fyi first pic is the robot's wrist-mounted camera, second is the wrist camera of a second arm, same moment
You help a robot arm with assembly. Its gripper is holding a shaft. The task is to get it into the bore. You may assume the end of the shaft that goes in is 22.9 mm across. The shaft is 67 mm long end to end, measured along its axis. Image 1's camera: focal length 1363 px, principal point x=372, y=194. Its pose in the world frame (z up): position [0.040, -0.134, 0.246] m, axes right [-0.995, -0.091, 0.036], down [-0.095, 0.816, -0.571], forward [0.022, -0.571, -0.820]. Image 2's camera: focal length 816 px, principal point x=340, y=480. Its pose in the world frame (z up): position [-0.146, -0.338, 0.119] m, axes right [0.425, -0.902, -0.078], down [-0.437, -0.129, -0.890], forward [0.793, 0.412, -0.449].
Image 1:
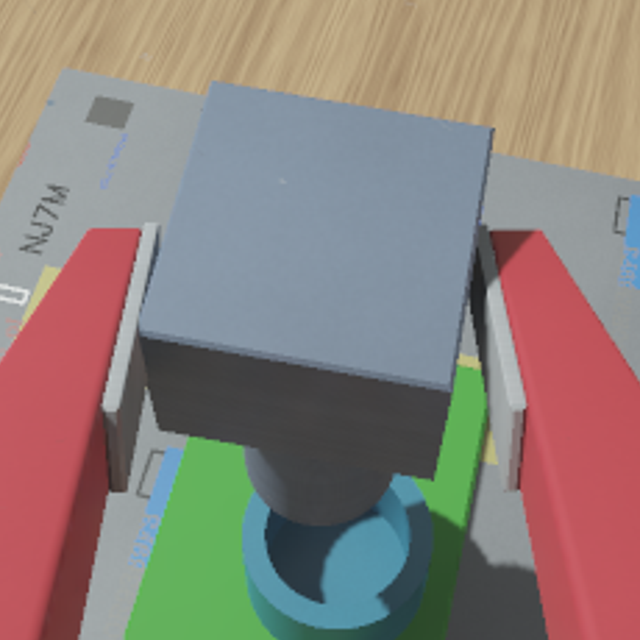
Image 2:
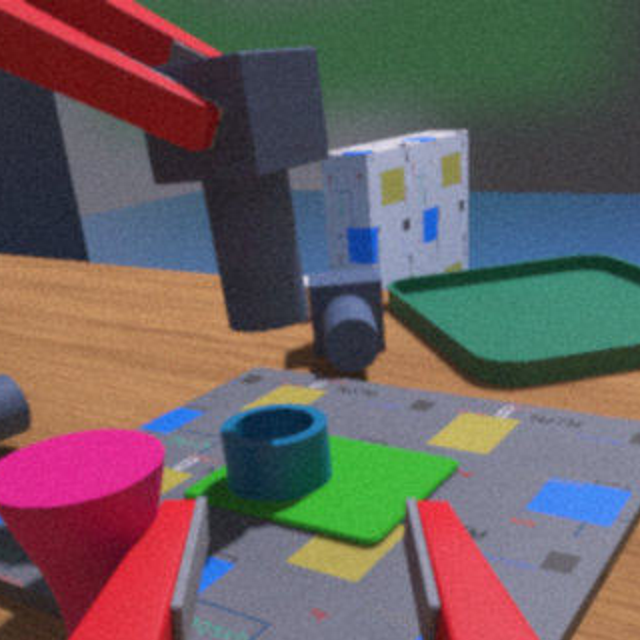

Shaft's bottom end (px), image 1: x=321, y=451
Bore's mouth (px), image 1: x=337, y=533
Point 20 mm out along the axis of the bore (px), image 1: x=339, y=486
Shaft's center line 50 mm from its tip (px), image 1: x=323, y=295
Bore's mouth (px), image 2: x=273, y=423
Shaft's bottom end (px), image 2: x=269, y=320
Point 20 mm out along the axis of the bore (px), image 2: x=265, y=359
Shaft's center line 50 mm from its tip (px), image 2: x=237, y=130
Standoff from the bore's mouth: 30.5 mm
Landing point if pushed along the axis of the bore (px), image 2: x=281, y=419
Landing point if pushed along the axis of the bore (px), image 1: x=320, y=526

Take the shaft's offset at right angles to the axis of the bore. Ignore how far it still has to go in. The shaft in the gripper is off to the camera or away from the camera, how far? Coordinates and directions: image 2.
Away from the camera, 2.2 mm.

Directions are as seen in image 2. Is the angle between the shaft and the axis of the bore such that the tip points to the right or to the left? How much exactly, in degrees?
Right, 3 degrees

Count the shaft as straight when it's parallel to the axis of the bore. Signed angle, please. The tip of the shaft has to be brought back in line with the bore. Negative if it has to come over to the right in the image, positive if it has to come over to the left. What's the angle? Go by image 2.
3°

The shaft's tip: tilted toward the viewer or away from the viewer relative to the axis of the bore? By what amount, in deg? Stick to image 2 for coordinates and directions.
Toward, 1 degree
